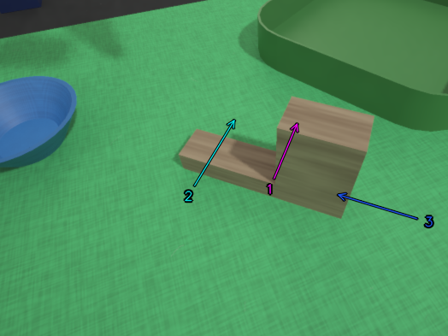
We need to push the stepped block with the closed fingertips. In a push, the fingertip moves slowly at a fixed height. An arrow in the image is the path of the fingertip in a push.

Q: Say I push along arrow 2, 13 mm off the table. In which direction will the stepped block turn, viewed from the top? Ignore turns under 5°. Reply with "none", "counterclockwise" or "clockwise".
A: clockwise
